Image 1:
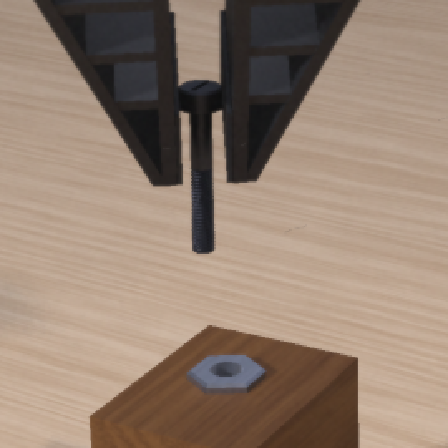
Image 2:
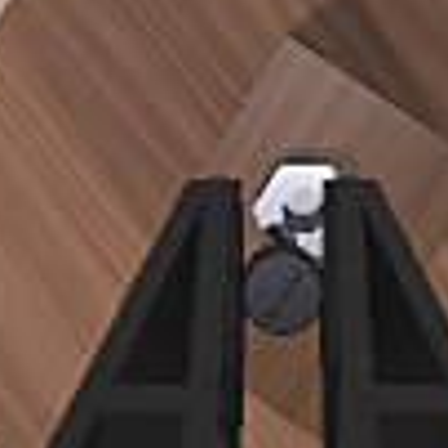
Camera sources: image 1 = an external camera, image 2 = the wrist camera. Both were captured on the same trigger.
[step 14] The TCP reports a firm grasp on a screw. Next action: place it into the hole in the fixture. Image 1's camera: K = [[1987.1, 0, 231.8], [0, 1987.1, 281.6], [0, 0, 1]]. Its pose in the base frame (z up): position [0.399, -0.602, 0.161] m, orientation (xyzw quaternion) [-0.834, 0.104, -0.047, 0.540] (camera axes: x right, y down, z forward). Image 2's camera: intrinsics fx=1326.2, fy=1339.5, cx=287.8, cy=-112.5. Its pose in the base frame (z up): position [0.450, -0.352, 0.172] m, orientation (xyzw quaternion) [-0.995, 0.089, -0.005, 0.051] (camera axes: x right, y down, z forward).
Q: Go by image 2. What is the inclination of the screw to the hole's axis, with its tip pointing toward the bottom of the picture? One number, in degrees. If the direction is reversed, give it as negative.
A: 0
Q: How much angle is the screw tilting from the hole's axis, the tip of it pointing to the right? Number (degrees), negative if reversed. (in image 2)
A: -1
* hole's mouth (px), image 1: [226, 369]
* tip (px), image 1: [203, 249]
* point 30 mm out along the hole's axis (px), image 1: [218, 159]
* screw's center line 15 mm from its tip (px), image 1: [201, 141]
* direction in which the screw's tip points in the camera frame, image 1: [0.01, 0.91, 0.41]
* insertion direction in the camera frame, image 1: [0.03, 0.91, 0.41]
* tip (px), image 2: [278, 239]
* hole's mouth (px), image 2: [304, 210]
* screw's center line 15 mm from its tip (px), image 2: [281, 272]
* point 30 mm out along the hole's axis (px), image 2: [309, 266]
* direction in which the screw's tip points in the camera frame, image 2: [-0.02, 0.10, 0.99]
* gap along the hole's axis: 17.5 mm
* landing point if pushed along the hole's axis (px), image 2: [279, 210]
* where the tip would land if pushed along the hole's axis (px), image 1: [208, 370]
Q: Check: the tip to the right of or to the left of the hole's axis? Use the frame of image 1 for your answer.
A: left
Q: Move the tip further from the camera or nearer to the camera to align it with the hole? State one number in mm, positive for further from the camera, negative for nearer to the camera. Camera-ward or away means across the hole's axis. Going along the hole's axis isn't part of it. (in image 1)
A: 0.0
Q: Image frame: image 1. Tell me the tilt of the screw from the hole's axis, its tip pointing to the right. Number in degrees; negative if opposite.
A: -1
